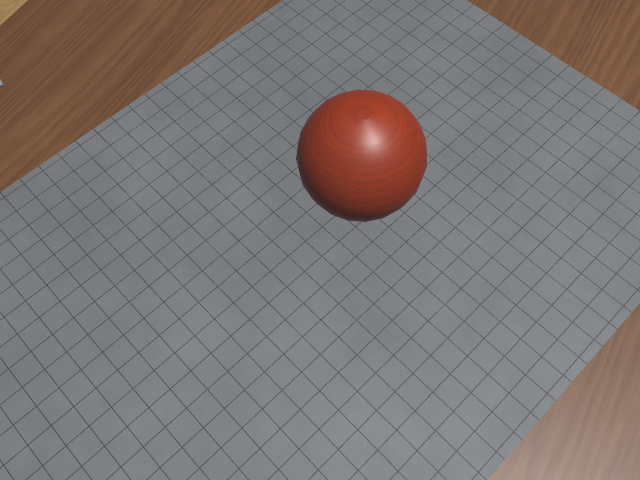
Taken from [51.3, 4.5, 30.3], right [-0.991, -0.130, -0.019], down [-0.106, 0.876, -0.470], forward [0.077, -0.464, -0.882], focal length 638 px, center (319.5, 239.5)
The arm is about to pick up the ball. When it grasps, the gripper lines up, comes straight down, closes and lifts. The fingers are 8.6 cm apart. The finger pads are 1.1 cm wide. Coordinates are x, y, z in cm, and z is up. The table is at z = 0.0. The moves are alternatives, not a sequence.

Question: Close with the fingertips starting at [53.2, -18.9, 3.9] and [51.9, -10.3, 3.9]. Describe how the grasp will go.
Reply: It's held firmly, and lifts cleanly.

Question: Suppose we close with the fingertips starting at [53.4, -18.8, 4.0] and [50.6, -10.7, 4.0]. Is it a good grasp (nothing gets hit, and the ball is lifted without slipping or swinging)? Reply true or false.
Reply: true

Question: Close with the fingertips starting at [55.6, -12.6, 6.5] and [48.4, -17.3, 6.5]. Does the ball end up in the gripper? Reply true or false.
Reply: false
